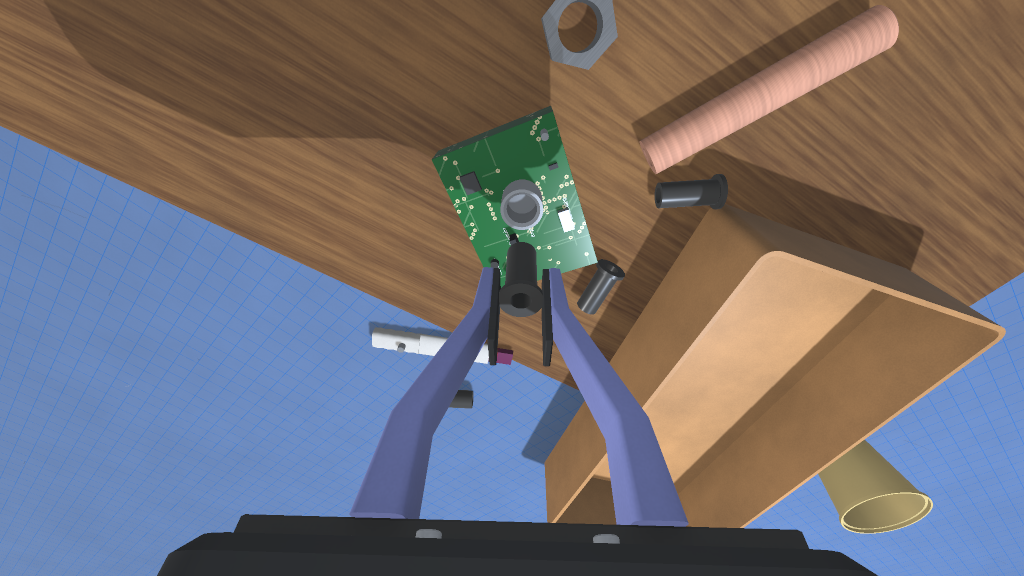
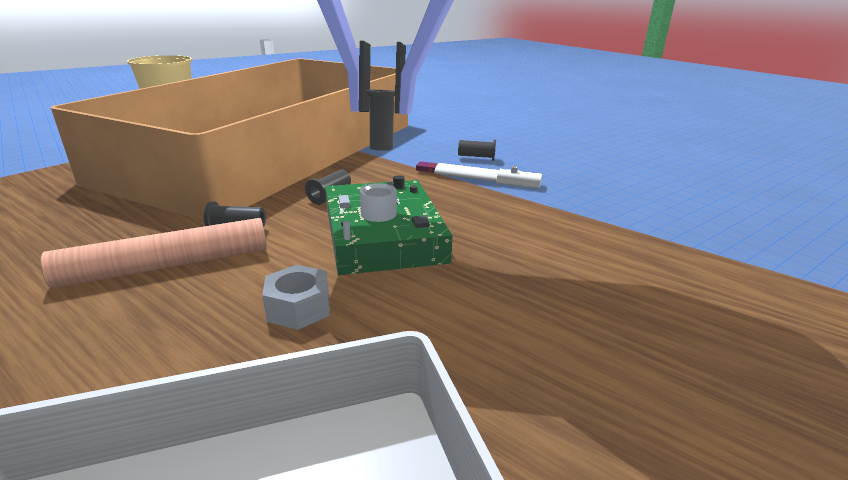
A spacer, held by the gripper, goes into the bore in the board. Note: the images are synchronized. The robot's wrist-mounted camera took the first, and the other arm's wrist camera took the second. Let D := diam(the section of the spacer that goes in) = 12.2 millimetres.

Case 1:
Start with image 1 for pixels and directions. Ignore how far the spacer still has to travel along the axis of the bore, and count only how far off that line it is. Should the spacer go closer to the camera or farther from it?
Closer
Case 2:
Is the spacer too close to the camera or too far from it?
Too far
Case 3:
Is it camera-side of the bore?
No.
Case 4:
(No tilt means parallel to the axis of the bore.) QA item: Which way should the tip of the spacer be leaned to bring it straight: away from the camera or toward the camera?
The tip should be leaned 8° away from the camera.
